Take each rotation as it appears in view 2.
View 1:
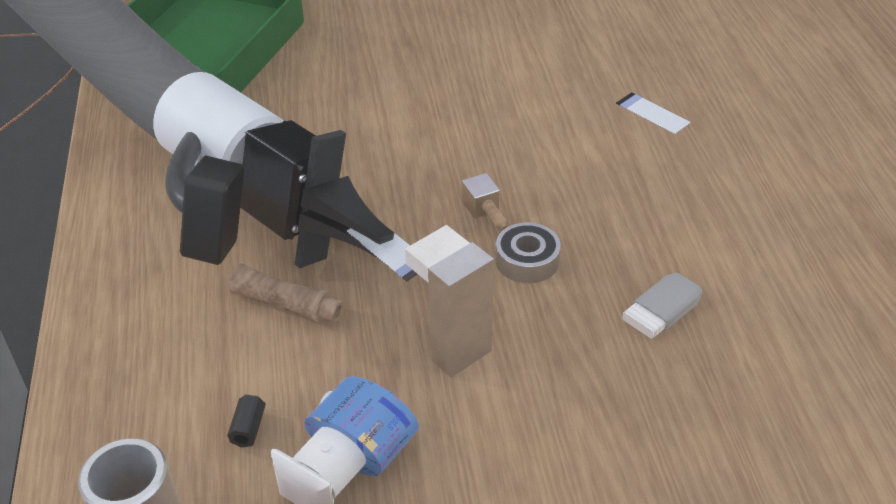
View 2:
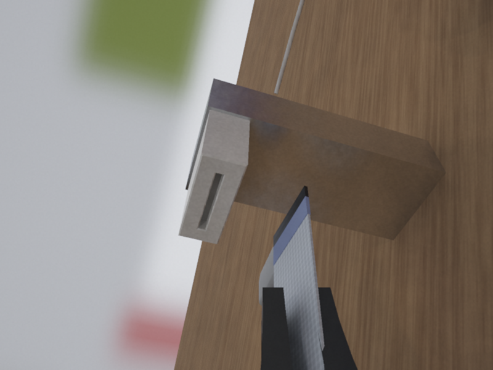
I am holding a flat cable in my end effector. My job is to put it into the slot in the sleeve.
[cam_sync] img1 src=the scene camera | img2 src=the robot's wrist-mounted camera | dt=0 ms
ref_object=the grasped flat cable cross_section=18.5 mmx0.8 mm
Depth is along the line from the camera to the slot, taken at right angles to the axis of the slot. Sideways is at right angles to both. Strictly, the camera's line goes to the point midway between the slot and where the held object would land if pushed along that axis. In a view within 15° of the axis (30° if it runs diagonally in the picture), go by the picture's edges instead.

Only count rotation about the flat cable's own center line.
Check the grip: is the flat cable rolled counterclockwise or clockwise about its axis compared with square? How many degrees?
clockwise, 21 deg

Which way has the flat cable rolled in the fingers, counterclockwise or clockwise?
clockwise
